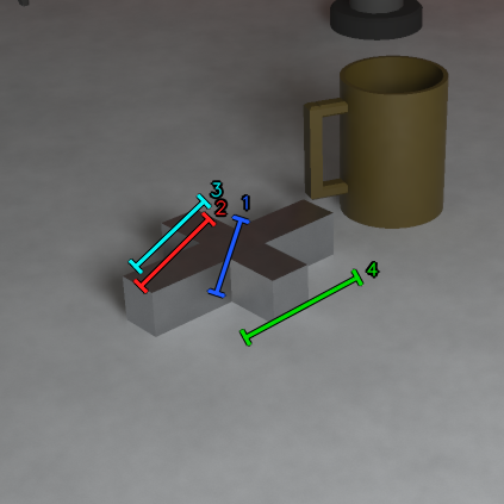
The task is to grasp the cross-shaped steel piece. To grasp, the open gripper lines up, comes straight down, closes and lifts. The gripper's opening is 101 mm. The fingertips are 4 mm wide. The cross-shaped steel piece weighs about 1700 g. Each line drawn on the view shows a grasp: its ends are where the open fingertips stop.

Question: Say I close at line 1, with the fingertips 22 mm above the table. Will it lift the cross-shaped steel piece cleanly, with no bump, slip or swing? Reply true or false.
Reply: true
